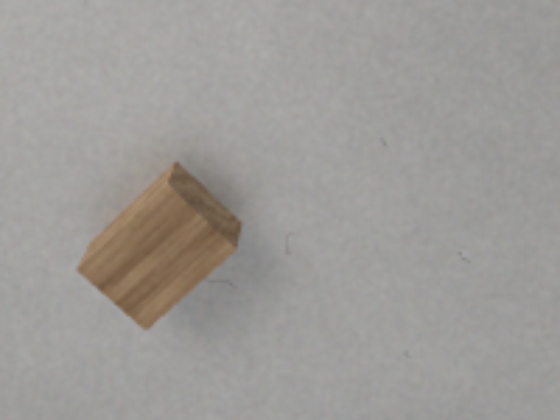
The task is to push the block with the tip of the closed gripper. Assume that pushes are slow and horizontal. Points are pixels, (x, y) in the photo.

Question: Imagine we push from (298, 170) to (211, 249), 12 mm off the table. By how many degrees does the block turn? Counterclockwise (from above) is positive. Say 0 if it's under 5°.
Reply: -26
